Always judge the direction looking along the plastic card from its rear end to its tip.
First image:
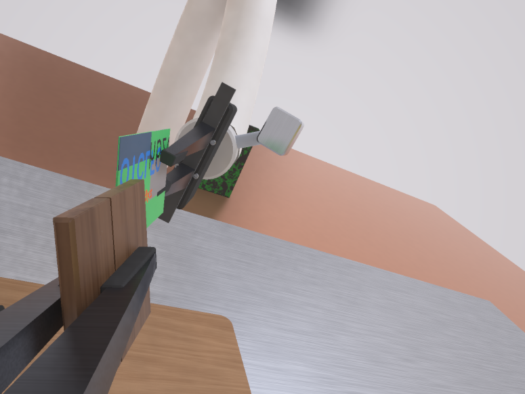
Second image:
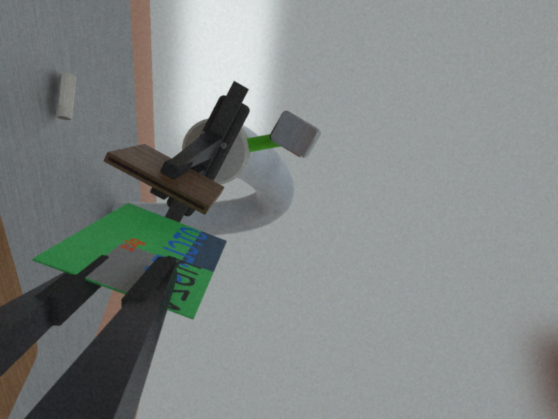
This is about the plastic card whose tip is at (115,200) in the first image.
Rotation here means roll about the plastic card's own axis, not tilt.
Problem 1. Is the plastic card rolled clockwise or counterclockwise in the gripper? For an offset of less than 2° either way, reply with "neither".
Clockwise

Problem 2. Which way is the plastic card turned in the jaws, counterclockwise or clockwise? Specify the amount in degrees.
20° clockwise

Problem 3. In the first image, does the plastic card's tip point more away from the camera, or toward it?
Toward

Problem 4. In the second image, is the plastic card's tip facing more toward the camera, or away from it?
Away
